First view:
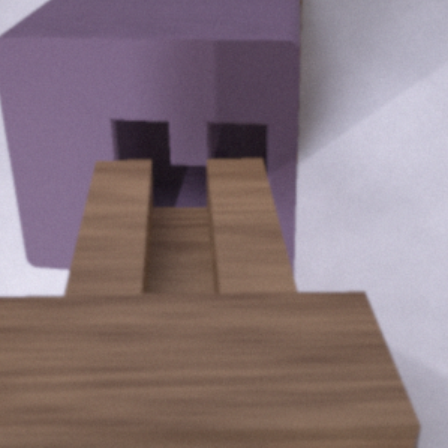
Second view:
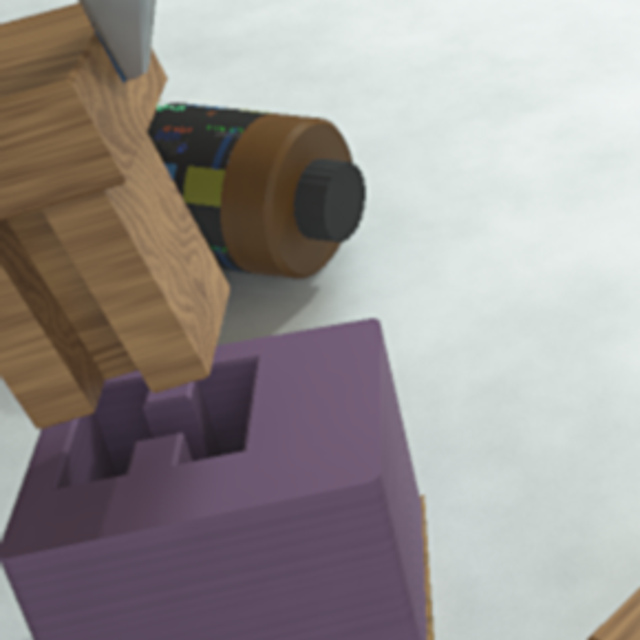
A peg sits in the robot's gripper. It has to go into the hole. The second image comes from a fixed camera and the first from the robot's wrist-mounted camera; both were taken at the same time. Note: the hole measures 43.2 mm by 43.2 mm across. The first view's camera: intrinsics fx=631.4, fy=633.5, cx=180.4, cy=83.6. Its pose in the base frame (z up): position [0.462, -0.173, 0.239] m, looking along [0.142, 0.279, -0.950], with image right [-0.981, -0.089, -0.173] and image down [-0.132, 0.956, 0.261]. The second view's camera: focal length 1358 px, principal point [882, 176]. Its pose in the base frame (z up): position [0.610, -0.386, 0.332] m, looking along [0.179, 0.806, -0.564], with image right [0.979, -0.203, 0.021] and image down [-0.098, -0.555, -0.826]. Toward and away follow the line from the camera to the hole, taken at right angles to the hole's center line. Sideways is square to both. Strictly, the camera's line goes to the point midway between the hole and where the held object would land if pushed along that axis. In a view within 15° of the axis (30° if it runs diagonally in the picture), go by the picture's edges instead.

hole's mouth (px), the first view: [191, 190]
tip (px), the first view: [180, 227]
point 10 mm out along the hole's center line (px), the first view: [186, 210]
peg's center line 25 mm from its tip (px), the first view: [180, 292]
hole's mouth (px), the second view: [162, 417]
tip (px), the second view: [140, 358]
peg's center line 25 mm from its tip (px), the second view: [94, 280]
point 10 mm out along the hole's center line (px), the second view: [152, 387]
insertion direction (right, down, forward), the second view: [0.02, 0.89, 0.46]
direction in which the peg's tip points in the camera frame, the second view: [0.18, 0.84, 0.51]
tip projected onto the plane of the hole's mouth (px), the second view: [161, 420]
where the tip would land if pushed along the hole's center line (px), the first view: [191, 187]
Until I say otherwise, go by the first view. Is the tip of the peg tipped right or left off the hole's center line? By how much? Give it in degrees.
10° left
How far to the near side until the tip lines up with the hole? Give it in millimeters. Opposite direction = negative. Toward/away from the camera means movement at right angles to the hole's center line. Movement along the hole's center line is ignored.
-1.2
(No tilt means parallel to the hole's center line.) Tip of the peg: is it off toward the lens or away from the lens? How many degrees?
Away from the lens, 3°
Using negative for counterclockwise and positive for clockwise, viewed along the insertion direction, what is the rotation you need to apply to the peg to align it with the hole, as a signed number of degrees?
-2°
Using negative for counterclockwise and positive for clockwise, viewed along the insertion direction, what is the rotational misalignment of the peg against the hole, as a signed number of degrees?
+2°
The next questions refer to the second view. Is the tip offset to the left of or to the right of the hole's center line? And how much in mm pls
0.3 mm left
